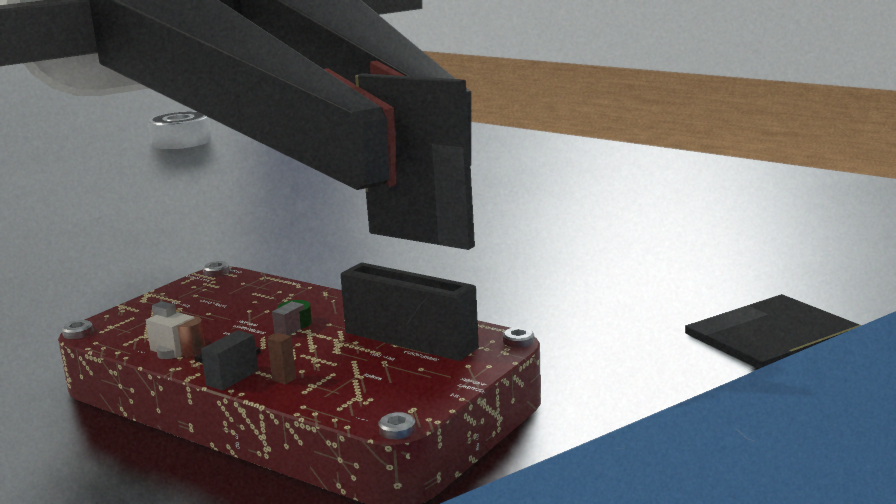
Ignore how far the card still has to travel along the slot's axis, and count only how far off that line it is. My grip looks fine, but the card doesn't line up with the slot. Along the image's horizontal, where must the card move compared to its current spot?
To the left of it.

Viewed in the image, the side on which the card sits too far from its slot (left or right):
Right

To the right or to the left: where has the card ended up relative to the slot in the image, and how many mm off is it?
To the right, 3 mm

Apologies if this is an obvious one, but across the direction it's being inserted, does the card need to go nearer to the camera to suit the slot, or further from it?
further

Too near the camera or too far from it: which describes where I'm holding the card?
Too near the camera.

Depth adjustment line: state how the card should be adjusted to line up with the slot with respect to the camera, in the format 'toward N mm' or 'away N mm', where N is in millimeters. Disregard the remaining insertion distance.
away 4 mm

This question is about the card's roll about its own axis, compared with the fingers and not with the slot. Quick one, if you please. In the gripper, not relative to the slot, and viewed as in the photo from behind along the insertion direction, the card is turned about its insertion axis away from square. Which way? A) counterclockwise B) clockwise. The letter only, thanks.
A
